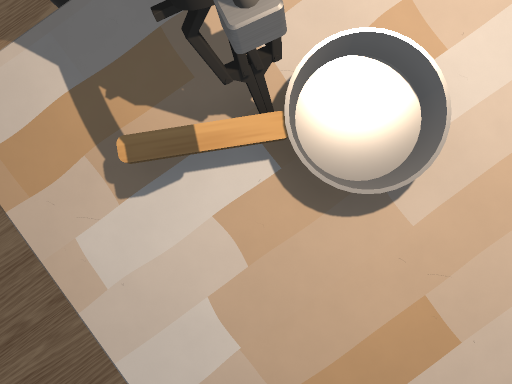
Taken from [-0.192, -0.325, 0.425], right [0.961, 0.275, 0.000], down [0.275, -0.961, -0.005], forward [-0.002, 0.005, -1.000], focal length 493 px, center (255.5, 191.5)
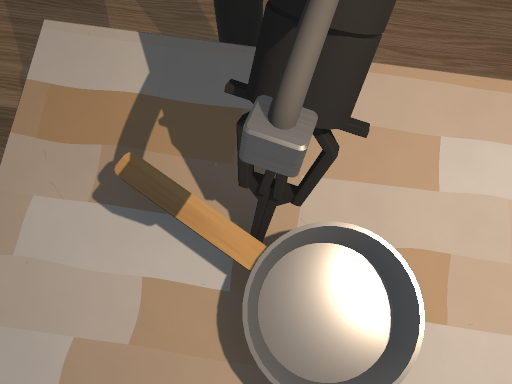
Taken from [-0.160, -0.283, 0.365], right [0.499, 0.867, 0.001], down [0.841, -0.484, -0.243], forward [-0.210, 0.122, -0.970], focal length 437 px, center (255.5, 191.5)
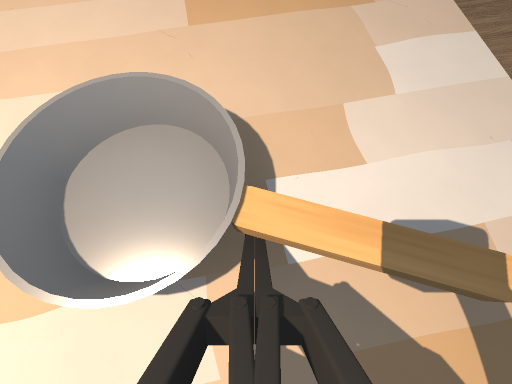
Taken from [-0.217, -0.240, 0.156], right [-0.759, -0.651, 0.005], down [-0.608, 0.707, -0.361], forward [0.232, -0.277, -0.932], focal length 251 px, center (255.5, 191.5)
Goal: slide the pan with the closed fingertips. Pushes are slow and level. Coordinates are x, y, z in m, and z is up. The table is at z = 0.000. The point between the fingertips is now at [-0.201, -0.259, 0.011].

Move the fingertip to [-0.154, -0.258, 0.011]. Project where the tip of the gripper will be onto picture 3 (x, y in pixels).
[196, 194]

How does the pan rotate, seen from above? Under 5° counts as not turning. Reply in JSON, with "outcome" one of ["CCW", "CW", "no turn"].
{"outcome": "CCW"}
